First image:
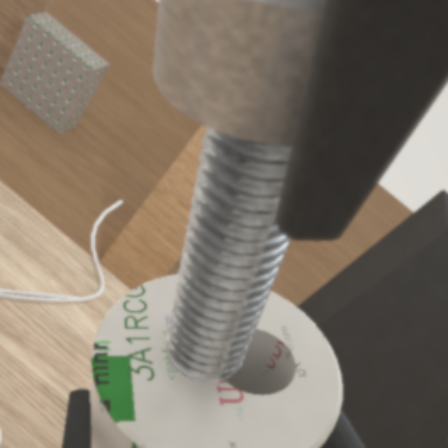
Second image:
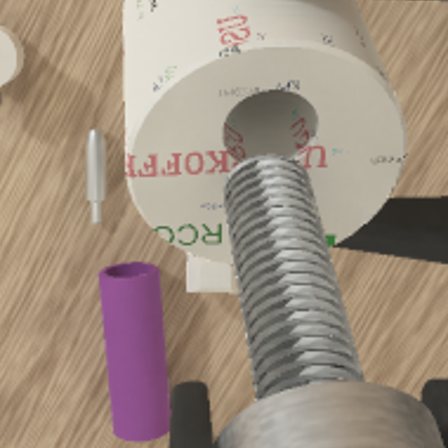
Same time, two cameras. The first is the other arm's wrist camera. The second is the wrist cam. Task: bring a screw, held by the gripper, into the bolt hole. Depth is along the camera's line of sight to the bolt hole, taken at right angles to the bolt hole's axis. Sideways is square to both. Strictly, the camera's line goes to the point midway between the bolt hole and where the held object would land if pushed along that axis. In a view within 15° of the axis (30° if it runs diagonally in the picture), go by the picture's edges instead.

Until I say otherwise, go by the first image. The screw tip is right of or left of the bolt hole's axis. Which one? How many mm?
9.7 mm left

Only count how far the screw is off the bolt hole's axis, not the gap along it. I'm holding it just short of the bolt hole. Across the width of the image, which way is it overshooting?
To the left.

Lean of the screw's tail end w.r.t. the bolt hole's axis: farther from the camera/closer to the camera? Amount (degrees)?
1 degree closer

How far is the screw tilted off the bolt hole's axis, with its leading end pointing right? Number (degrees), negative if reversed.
0
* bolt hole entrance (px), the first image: (253, 359)
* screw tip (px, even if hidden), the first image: (204, 350)
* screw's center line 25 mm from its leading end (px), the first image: (228, 263)
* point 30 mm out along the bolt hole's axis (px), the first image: (298, 251)
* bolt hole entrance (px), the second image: (270, 131)
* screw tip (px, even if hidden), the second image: (265, 186)
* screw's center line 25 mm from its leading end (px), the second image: (286, 284)
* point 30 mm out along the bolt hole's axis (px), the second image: (296, 246)
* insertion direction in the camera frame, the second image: [-0.02, -0.68, 0.73]
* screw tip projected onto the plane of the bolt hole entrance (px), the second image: (263, 178)
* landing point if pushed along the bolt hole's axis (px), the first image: (202, 357)

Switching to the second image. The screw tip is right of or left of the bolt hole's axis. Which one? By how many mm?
2.9 mm left

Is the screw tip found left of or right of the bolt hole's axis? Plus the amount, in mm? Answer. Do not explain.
2.9 mm left
